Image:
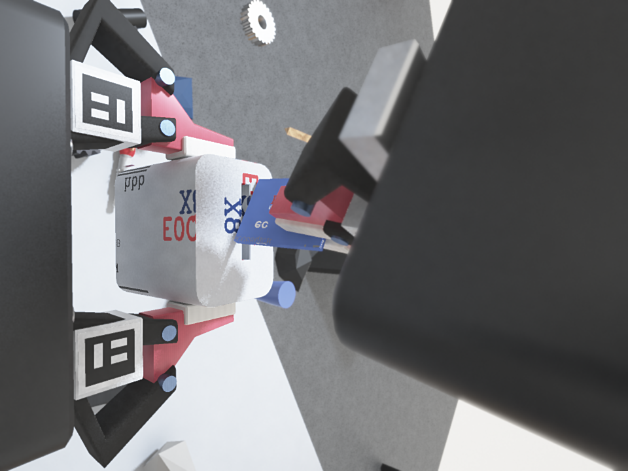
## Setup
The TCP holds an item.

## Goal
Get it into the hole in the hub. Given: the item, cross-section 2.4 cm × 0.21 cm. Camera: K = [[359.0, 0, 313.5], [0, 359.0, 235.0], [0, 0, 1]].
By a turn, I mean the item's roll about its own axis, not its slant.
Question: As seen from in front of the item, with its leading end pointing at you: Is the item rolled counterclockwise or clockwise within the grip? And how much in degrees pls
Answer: Counterclockwise, 3 degrees

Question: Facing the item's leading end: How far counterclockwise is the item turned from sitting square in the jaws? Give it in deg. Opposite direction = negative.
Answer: 3
